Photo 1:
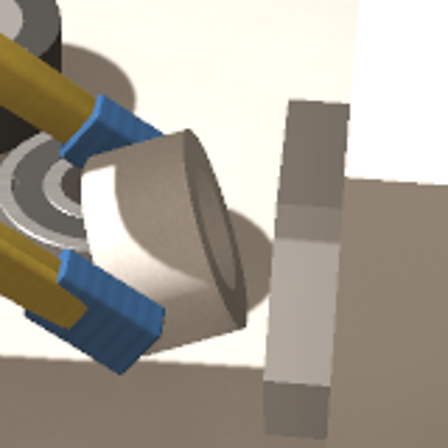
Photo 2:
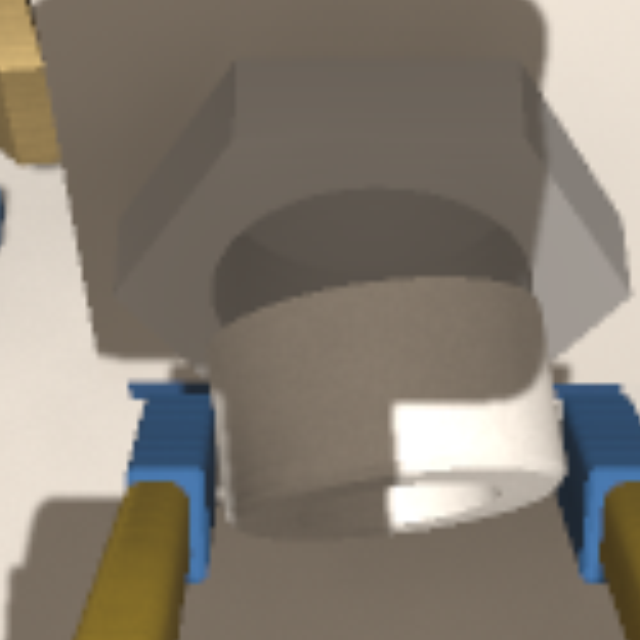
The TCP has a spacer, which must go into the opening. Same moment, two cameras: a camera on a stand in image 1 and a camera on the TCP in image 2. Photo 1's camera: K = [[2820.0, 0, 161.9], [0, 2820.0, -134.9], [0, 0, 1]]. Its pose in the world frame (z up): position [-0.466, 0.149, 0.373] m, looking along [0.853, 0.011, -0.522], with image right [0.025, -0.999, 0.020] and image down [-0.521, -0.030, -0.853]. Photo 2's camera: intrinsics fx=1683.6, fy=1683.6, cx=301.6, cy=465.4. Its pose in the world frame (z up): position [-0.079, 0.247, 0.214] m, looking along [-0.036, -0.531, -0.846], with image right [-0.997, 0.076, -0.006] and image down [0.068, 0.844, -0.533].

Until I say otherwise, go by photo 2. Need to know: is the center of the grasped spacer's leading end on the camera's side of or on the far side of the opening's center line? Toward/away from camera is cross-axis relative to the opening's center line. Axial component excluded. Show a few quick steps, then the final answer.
Photo 2: leading end at [373, 334], opening at [372, 295]
Photo 1: leading end at [216, 228], opening at [276, 266]
Let g be the gap along the axis, d the offset away from photo 2's camera, and s the offset to the right in photo 2
s ≈ 0.0 mm
In photo 2 it looks 4.0 mm out along the axis: 0.79 g + 0.61 d = 4.0
In photo 1 it looks -5.6 mm across the axis (down is positive): 0.8 d + 0.6 s = -5.6
Solving: g = 10.5 mm, d = -7.0 mm
Answer: camera's side
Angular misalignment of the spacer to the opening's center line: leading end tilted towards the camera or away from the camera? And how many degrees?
20° towards
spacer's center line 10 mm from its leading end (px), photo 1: [159, 244]
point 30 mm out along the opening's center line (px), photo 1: [100, 252]
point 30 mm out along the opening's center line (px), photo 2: [377, 532]
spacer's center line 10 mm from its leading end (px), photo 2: [385, 427]
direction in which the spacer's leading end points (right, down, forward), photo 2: [-0.12, -0.97, 0.21]
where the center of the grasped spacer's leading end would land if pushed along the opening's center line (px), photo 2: [371, 255]
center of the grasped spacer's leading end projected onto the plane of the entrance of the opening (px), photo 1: [278, 233]
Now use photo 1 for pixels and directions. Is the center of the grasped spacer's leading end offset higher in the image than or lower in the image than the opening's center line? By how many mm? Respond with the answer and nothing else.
5.6 mm higher
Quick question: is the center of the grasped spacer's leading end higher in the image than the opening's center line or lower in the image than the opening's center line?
higher
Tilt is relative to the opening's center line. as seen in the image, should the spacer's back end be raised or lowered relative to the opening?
it should be raised.
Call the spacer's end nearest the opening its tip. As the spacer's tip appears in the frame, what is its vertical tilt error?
Tip tilted up
